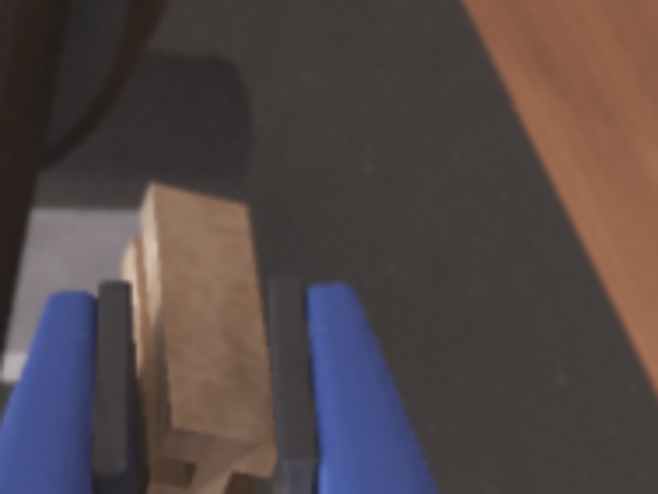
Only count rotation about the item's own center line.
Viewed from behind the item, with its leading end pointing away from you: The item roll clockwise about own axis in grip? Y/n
Yes

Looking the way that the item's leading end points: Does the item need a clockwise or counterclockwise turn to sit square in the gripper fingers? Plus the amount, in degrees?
Counterclockwise, 19 degrees
